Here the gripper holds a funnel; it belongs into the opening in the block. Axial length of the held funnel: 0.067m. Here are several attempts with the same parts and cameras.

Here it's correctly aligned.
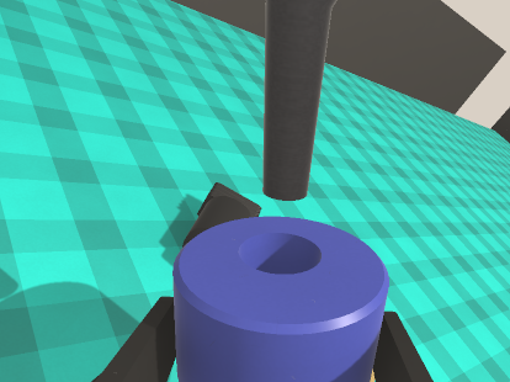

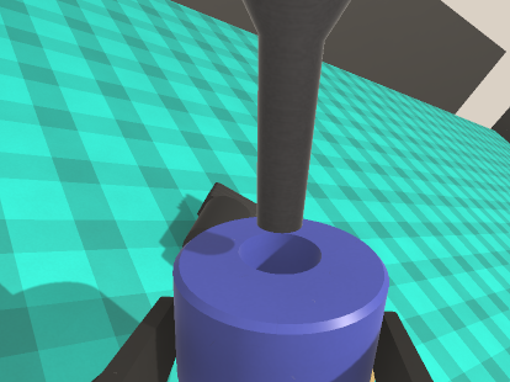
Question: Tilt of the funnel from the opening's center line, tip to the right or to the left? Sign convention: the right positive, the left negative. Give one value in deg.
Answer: 0
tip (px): [279, 223]
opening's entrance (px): [280, 251]
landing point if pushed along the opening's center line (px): [276, 261]
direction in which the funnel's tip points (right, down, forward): [-0.09, 0.92, 0.37]

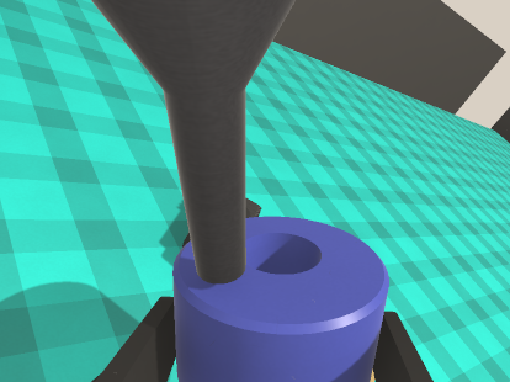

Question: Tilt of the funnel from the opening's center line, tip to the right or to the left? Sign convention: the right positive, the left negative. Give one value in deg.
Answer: +3
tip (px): [221, 266]
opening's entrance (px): [280, 251]
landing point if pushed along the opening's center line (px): [221, 280]
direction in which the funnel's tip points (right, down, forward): [-0.06, 0.80, 0.60]

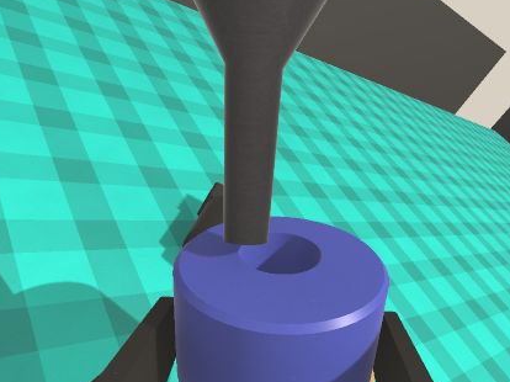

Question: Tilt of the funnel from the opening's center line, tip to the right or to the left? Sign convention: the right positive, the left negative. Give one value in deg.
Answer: 0
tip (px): [245, 240]
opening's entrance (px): [280, 251]
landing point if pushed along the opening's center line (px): [245, 255]
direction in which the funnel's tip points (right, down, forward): [-0.07, 0.99, 0.14]

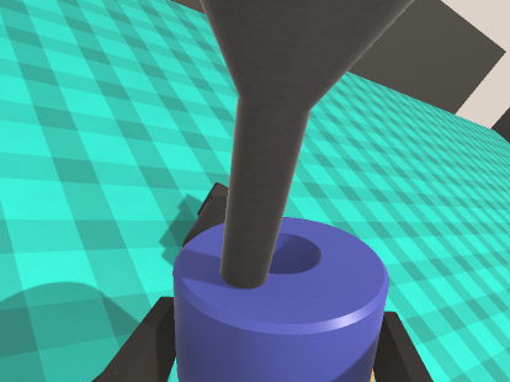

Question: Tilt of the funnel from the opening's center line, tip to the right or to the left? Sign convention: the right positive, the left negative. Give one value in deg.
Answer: -7
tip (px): [243, 273]
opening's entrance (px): [280, 251]
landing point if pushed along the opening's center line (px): [243, 277]
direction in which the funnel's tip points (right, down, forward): [-0.22, 0.83, 0.51]

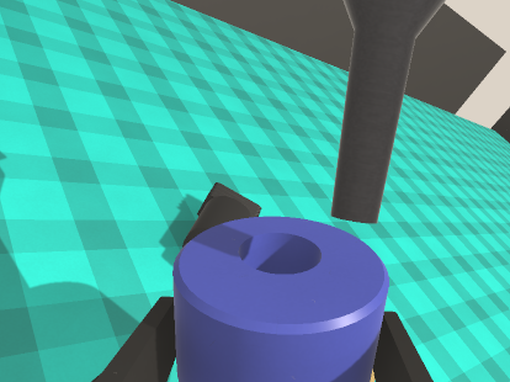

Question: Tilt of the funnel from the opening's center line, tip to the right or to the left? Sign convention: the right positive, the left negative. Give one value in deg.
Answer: -3
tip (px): [353, 219]
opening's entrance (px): [280, 251]
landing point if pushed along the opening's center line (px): [345, 273]
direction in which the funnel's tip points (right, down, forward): [-0.16, 0.98, 0.11]

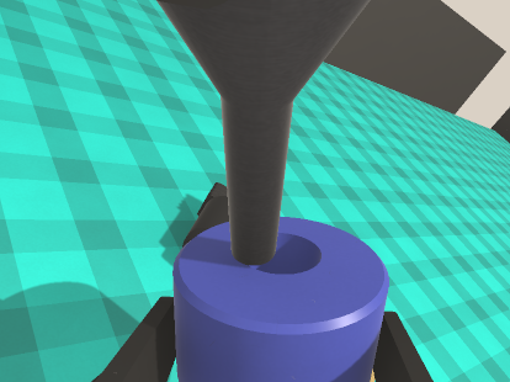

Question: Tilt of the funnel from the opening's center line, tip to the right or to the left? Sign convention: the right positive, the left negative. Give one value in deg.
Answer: 0
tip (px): [253, 249]
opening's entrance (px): [280, 251]
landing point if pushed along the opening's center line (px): [253, 258]
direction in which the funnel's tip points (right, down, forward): [-0.11, 0.75, 0.65]

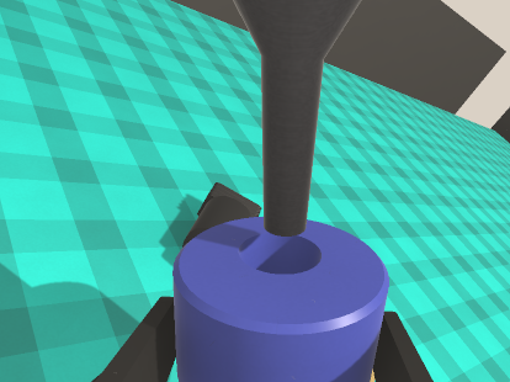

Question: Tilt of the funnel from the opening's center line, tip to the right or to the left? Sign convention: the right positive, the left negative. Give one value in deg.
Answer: +2
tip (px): [284, 226]
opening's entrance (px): [280, 251]
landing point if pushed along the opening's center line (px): [283, 248]
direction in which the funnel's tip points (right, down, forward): [-0.07, 0.89, 0.45]
